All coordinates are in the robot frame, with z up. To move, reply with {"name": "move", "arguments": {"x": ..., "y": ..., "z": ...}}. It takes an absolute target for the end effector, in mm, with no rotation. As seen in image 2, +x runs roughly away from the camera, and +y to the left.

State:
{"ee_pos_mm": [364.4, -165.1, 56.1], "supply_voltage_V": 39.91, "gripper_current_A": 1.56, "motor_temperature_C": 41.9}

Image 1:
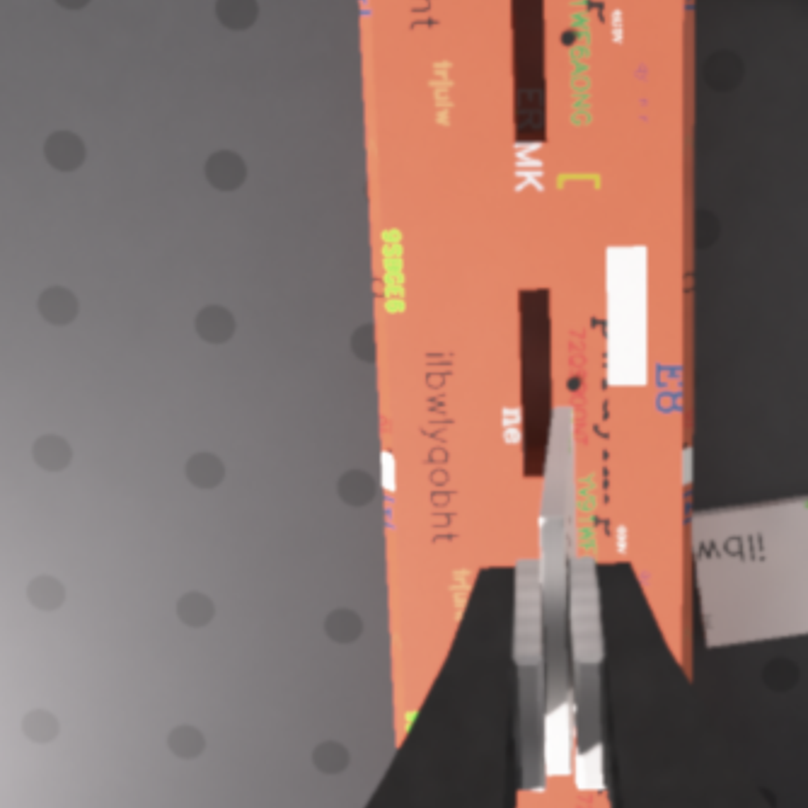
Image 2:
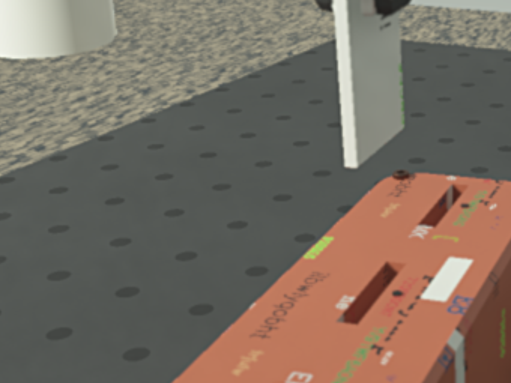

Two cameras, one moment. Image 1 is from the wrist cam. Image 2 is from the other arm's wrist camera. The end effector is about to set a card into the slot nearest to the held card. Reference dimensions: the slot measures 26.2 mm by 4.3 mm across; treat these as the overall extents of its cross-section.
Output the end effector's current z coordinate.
56.1
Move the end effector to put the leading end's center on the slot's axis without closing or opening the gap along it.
{"name": "move", "arguments": {"x": 370.3, "y": -162.9, "z": 56.1}}
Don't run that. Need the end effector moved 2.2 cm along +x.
{"name": "move", "arguments": {"x": 386.4, "y": -165.1, "z": 56.1}}
